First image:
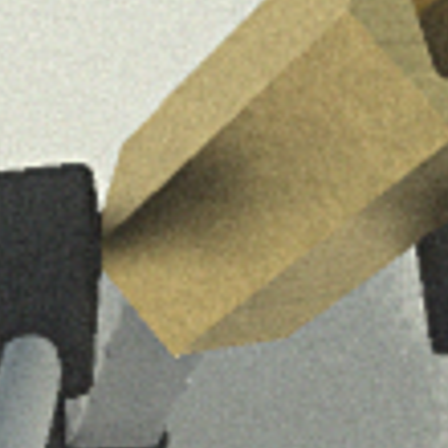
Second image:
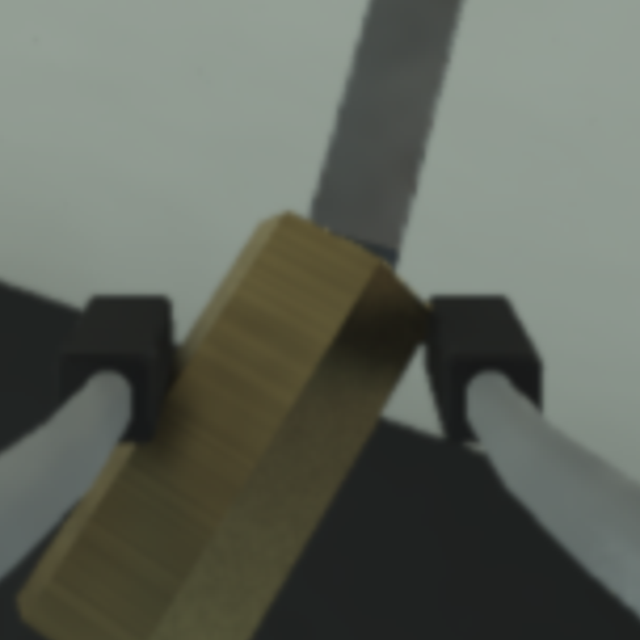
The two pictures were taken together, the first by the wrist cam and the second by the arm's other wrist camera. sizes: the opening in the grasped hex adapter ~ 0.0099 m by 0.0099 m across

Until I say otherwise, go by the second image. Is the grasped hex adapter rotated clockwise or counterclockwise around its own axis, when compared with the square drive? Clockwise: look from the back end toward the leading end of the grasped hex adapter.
Counterclockwise
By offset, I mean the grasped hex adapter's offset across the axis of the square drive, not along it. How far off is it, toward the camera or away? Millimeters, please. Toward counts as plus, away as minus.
+5.1 mm
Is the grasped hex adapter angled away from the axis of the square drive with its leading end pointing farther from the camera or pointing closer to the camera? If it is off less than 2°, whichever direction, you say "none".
none
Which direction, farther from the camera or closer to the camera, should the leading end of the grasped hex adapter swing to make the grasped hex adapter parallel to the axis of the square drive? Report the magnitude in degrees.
Farther, 1°
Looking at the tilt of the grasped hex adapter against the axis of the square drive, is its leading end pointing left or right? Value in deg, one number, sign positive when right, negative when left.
+16
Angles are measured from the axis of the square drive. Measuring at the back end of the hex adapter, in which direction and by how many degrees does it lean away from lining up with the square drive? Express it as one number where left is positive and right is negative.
+16°
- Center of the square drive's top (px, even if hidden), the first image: [195, 193]
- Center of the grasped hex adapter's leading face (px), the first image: [201, 241]
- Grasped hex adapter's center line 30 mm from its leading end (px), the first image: [394, 75]
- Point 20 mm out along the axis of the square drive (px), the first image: [239, 85]
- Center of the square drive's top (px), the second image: [350, 251]
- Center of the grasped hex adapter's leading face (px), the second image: [348, 265]
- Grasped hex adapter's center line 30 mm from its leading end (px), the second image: [171, 552]
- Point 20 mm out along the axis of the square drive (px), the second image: [296, 452]
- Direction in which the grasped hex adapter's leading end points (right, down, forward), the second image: [0.52, -0.81, 0.27]
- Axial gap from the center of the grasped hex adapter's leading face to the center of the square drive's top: 2.8 mm
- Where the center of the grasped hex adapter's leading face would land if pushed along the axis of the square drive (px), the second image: [355, 237]
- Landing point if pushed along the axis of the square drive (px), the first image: [196, 254]
